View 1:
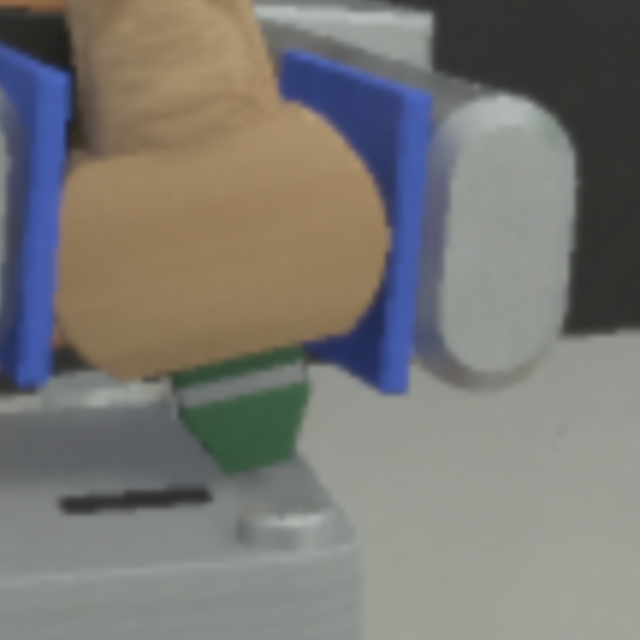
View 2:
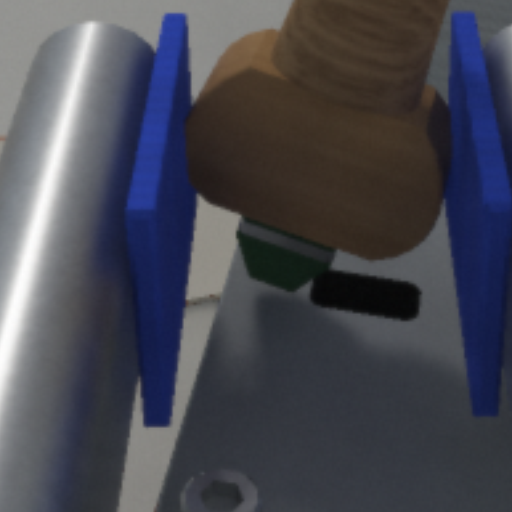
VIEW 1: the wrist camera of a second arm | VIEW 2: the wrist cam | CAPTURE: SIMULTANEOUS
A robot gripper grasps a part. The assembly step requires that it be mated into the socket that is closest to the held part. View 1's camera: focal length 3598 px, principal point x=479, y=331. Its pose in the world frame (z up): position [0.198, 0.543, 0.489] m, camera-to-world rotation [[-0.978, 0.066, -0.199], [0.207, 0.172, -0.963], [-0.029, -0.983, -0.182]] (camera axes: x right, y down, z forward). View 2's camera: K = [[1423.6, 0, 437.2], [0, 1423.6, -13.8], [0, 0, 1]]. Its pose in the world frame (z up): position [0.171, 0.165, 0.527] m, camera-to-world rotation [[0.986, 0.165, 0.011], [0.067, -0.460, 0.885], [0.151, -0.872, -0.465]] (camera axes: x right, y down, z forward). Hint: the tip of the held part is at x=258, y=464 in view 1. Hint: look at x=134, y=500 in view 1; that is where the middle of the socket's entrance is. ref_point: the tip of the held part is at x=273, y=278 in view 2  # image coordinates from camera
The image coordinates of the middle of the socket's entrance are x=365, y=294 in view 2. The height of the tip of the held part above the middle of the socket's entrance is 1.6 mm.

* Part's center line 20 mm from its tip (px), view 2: x=328, y=123
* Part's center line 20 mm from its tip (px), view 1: x=202, y=206
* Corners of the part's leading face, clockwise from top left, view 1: x=224, y=468, x=289, y=453, x=292, y=460, x=226, y=476
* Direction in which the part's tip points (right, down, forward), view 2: [-0.32, 0.83, 0.45]
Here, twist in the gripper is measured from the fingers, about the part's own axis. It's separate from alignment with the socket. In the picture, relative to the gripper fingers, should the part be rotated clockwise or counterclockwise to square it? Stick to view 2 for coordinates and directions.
It should be rotated counterclockwise.
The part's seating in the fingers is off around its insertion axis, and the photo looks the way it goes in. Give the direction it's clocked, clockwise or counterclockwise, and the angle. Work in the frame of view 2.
clockwise, 12°
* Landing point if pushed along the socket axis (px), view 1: x=259, y=485
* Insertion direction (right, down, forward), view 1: [0.03, 0.98, 0.18]
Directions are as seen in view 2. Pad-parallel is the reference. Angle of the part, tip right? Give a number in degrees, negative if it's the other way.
-17
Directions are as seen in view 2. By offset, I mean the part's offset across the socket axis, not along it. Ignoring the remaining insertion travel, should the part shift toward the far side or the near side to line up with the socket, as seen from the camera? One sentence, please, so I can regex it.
It should shift toward the far side.
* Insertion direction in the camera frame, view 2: [-0.15, 0.87, 0.47]
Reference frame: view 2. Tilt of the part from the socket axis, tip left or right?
Left
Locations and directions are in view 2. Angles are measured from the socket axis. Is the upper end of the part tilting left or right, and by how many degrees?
Right, 10 degrees
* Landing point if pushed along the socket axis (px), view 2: x=272, y=290
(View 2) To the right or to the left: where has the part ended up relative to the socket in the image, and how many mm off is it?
To the left, 10 mm
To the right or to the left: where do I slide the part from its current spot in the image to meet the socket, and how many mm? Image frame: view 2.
To the right, 10 mm
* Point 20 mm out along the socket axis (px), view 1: x=122, y=232
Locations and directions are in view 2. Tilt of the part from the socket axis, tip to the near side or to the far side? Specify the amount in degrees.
0°
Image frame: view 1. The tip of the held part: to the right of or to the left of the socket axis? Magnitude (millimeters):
9 mm right
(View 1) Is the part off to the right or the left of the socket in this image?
The right
